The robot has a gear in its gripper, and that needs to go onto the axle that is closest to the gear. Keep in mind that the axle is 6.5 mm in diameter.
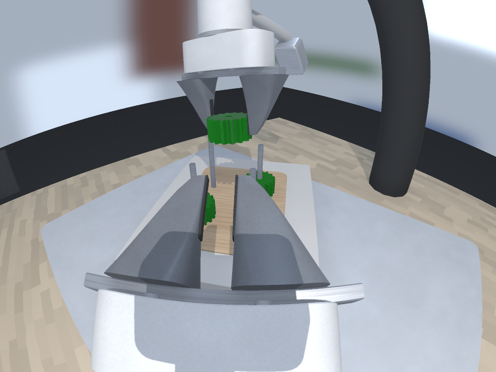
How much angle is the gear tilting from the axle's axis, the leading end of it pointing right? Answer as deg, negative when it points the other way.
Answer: 4
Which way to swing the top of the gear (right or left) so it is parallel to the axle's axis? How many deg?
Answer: right, 4 deg
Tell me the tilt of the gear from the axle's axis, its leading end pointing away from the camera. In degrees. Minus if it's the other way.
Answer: -6
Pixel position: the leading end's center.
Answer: (230, 138)
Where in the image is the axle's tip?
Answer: (252, 169)
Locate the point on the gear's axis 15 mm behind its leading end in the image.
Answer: (229, 121)
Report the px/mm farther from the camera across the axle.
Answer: 0.5
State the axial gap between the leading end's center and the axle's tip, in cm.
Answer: 3.1 cm
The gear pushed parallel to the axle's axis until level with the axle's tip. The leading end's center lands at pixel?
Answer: (231, 168)
